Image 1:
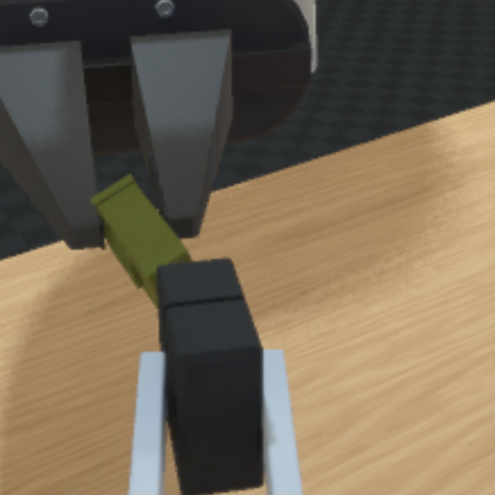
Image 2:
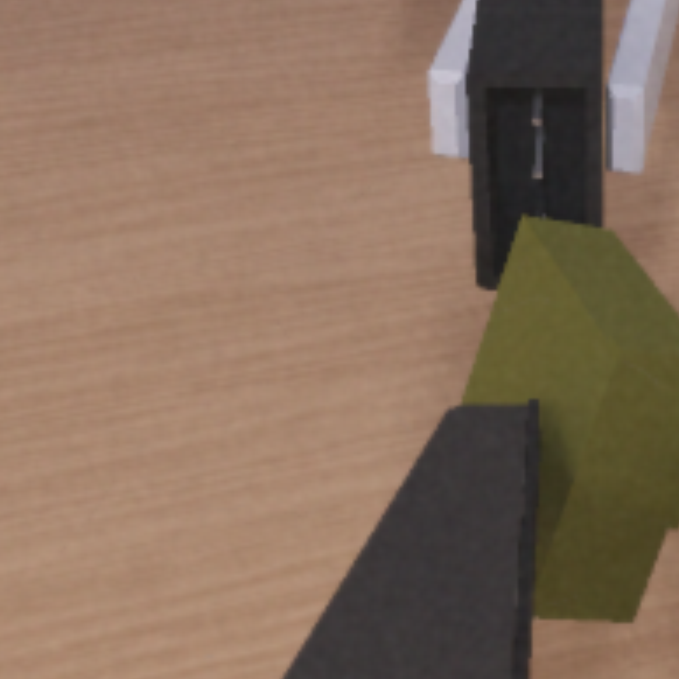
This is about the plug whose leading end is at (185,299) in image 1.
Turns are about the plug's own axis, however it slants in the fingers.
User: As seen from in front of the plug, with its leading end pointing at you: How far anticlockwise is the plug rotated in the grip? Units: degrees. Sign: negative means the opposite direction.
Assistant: 19
